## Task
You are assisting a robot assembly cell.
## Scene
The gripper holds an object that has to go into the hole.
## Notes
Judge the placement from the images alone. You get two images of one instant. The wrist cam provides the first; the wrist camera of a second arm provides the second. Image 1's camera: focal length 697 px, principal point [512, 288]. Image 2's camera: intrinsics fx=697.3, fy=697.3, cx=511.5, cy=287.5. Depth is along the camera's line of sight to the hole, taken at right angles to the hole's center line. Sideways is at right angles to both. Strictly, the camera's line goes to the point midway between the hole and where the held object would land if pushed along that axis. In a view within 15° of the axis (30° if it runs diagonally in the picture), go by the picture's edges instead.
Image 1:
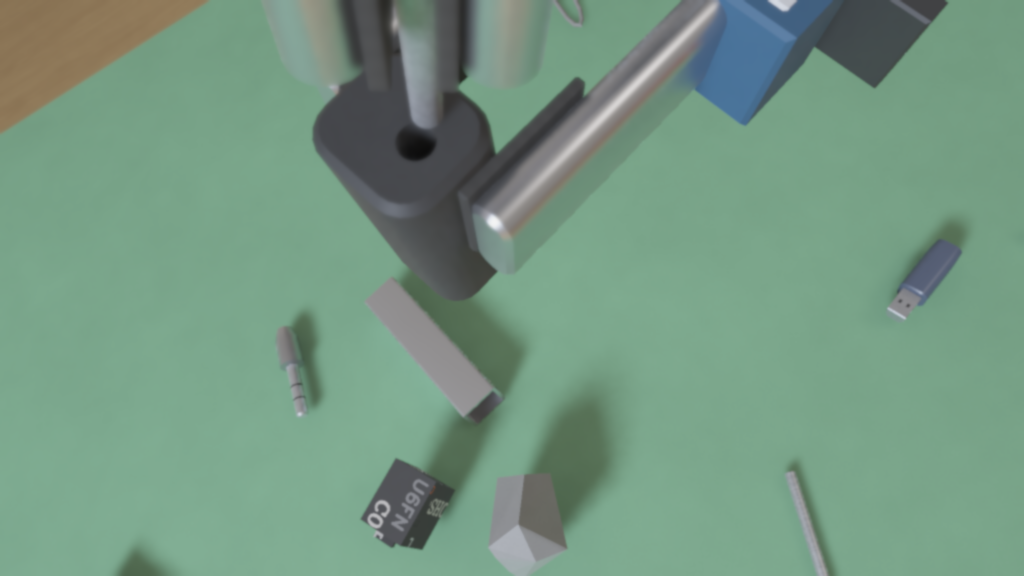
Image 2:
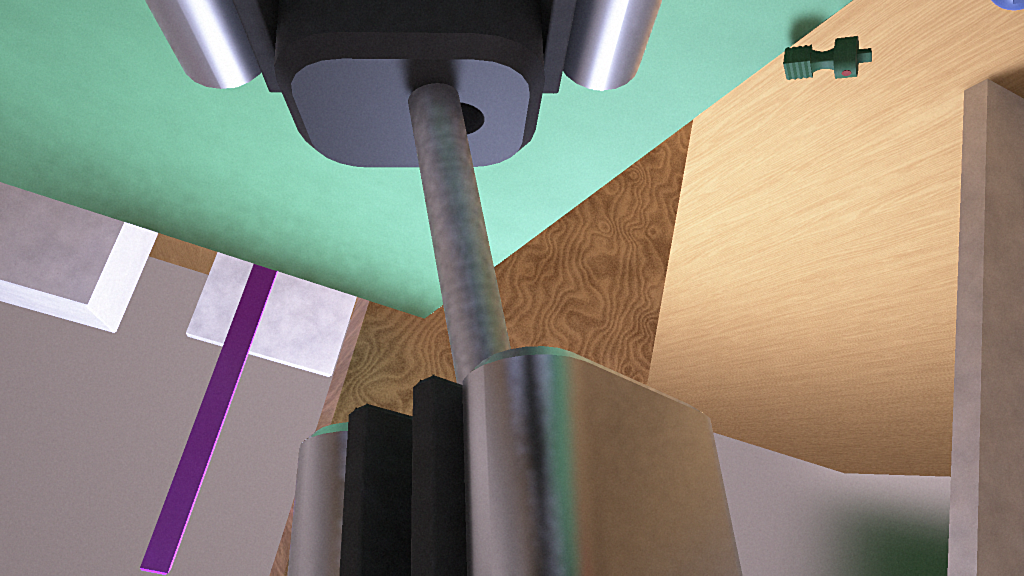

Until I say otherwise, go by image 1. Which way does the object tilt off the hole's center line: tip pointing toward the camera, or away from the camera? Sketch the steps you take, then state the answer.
If it were straight, the object would be seen about 30° from end-on
It's seen about 24° from end-on
Its tail end leans 30 - 24 = 6° toward the camera, so its tip points away from the camera
=> away
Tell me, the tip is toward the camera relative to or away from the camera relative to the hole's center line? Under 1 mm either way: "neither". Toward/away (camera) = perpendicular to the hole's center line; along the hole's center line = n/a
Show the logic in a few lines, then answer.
Image 1: tip at [427, 113], hole at [416, 141]
Image 2: tip at [433, 99], hole at [452, 119]
Let g be the gap along the axis, d the offset away from image 1's camera, and s the offset to the right in image 1
s ≈ 3.1 mm
In image 1 it looks 3.0 mm out along the axis: 0.47 g + 0.88 d - 0.03 s = 3.0
In image 2 it looks -1.8 mm out along the axis: 0.85 g - 0.22 d - 0.48 s = -1.8
Solving: g = 0.5 mm, d = 3.3 mm
=> away
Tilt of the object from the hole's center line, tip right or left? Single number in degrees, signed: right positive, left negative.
-6
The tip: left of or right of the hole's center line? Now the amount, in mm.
3.1 mm right
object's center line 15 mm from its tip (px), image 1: [422, 63]
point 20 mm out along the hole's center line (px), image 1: [382, 66]
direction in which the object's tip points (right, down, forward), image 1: [-0.08, 0.18, 0.98]
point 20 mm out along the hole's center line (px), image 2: [455, 319]
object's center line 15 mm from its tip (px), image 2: [462, 249]
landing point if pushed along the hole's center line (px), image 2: [433, 94]
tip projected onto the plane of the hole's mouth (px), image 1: [427, 115]
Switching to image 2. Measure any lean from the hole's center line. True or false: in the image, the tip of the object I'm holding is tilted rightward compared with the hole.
False
